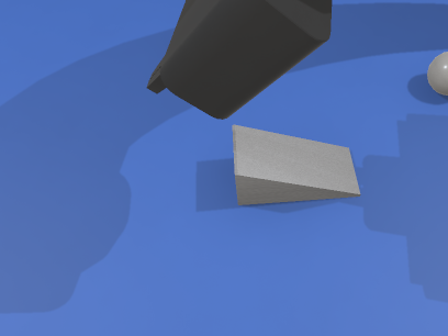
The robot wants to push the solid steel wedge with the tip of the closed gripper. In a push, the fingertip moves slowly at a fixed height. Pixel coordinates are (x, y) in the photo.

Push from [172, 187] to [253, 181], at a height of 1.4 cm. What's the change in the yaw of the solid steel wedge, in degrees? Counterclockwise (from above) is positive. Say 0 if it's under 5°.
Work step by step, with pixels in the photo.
In the photo, it goes mostly right.
The center of mass is at [279, 167].
The push's line passes below the center of mass.
Pushing right, below the center of mass, turns it counterclockwise.
Answer: 6
